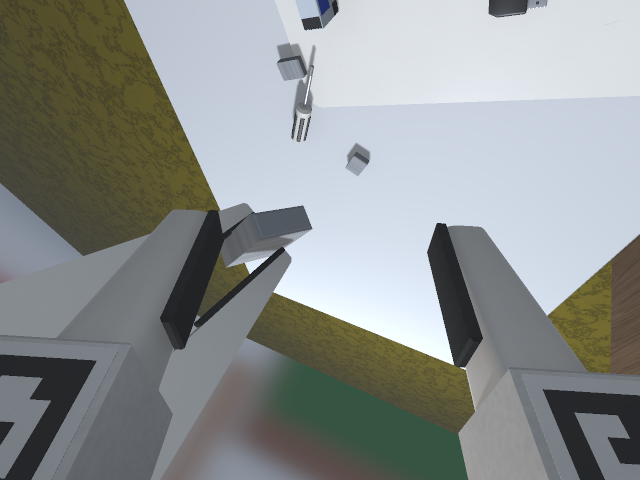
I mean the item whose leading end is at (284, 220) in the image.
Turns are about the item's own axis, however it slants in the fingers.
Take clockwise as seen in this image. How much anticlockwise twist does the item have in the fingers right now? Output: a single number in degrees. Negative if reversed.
-23
